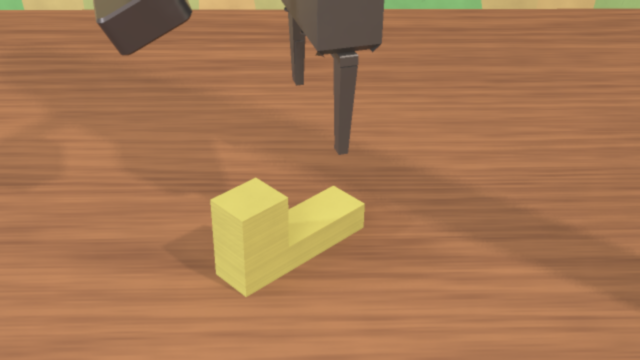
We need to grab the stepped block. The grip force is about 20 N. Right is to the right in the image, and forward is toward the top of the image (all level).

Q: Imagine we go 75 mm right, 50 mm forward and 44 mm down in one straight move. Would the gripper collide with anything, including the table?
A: No.
